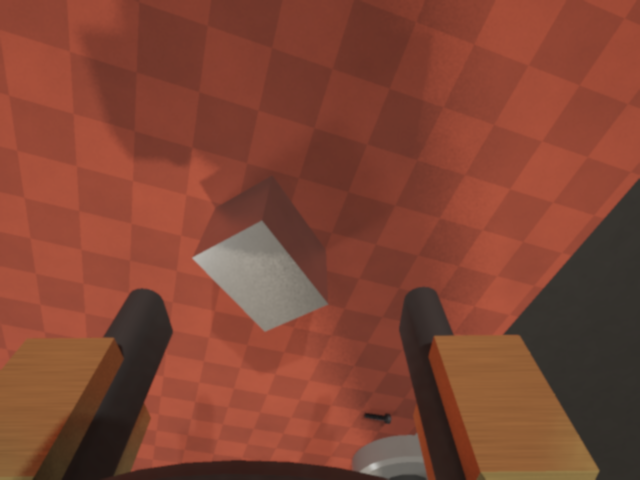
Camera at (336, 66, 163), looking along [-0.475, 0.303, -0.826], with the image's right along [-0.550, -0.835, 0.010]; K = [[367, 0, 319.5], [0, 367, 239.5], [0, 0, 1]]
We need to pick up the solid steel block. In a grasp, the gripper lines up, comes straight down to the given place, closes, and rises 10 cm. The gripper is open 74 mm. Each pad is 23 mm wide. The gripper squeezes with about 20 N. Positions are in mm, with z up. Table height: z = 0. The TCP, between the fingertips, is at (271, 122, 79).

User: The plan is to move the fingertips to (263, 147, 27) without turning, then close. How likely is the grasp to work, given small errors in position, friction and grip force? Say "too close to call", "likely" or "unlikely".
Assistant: likely

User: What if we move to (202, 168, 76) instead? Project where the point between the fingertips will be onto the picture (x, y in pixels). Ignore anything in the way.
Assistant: (293, 436)

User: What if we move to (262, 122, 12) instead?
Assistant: (305, 222)
